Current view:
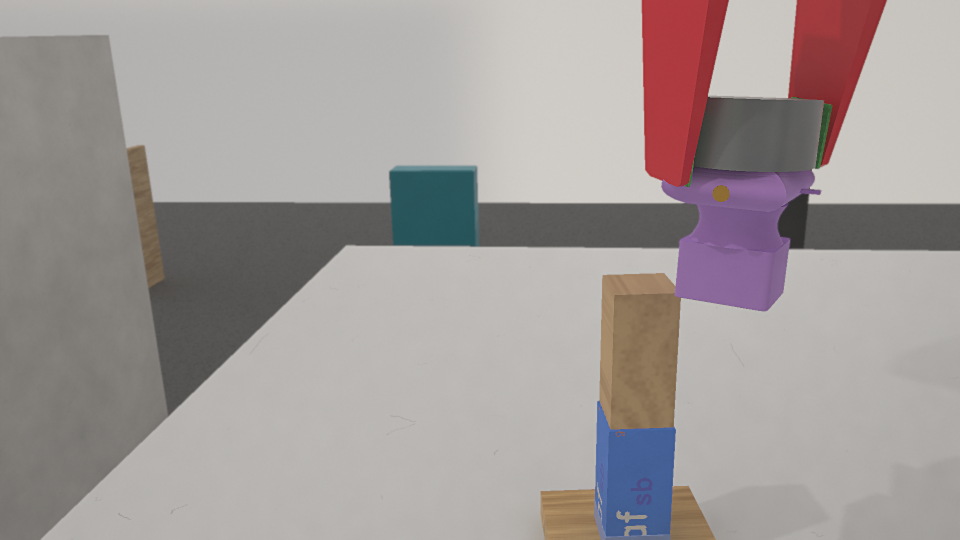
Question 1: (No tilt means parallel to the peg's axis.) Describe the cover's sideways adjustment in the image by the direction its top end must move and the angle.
Left, 2°
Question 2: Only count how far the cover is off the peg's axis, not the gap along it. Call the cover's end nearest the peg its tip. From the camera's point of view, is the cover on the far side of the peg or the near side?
The near side
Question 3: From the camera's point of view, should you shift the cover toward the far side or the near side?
The far side
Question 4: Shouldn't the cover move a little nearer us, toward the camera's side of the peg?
No
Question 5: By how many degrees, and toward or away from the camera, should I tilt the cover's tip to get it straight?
4 degrees, away from the camera.
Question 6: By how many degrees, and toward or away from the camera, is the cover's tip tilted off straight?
4 degrees, toward the camera.
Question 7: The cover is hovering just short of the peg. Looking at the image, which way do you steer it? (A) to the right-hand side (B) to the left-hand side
B
